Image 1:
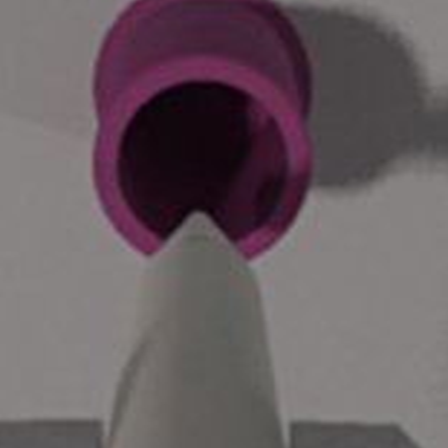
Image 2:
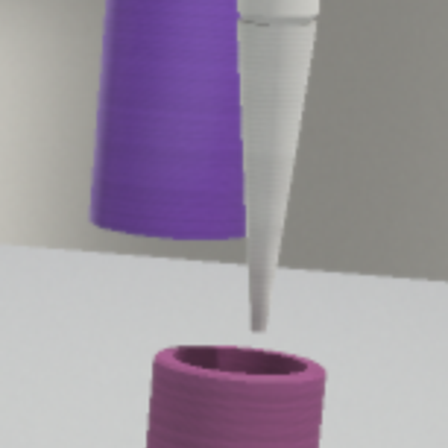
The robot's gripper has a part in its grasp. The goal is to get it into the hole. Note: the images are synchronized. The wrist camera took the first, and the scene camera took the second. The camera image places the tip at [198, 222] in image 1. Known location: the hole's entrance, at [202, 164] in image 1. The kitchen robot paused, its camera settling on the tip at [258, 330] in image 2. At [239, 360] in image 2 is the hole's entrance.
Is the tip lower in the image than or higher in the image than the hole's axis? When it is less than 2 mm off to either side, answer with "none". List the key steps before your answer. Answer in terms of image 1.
Tip at [198, 222], hole at [202, 164]
Gap along the axis ≈ 3.0 mm
Pushed straight in, it lands at [198, 213]
Its miss has a component of 49.0 px toward the bottom of the picture
Scale that way ≈ 11.06 px/mm
Offset = 49.0 / 11.06 = 4.4 mm
So: Lower
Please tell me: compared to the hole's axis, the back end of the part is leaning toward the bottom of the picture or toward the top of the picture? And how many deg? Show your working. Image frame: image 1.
Tip at [198, 222]
50 mm back along its center line: [197, 347]
If it were straight, that would be at [196, 430]
The difference has a component of 82.0 px toward the top of the picture
At about 15.76 px/mm, that's 82.0 / 15.76 = 5.2 mm
Its back end leans asin(5.2 / 50) = 6° that way, so its tip points toward the bottom of the picture
So: Up, 6°
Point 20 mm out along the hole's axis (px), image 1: [202, 222]
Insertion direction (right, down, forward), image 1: [-0.01, -0.08, 1.00]
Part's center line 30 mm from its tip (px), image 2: [274, 69]
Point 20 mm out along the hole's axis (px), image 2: [256, 185]
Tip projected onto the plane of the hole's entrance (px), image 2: [256, 355]
